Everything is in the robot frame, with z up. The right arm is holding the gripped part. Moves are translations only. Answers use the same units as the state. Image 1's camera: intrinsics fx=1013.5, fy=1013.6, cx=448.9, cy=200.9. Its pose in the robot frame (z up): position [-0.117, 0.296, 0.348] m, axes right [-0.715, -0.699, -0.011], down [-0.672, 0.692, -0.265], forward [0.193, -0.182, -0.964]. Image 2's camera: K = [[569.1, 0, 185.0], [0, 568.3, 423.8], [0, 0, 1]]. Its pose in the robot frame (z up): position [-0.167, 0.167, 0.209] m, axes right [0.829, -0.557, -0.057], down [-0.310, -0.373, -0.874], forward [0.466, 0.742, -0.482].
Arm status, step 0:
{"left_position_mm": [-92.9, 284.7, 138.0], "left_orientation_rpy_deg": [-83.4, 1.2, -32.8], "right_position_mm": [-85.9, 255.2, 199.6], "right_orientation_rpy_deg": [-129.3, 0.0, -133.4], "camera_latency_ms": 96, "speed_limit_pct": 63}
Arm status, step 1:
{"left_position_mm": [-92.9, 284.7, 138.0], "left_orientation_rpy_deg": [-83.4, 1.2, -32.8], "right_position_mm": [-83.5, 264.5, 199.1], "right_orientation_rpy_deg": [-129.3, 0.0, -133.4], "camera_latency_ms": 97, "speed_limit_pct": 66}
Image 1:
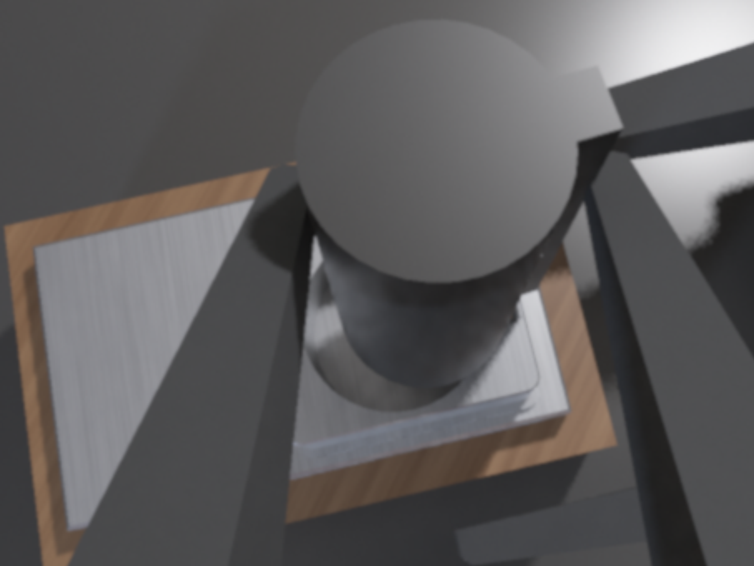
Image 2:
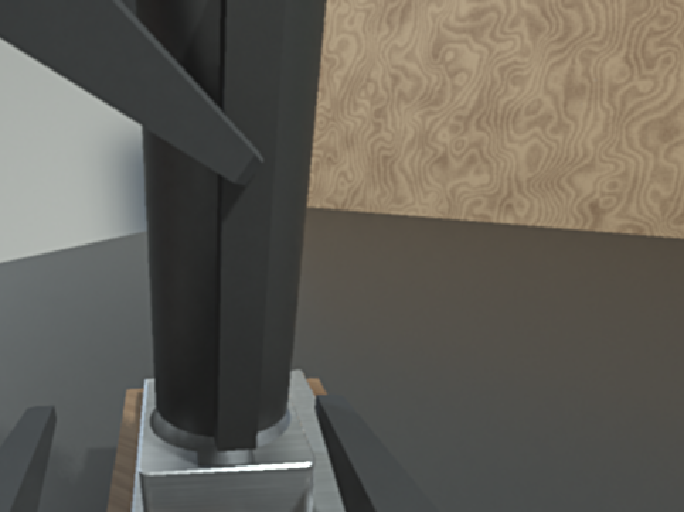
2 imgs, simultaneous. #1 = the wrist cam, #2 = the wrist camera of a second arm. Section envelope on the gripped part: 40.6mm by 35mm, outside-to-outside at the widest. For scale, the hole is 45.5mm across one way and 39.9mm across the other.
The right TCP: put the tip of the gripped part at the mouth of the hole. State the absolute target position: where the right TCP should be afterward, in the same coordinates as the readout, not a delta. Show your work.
Now at [-83.5, 264.5, 199.1]
Move by [3.6, 5.9, -8.2]
x: -83.5 + 3.6 = -79.9
y: 264.5 + 5.9 = 270.4
z: 199.1 - 8.2 = 190.9
So: [-79.9, 270.4, 190.9]
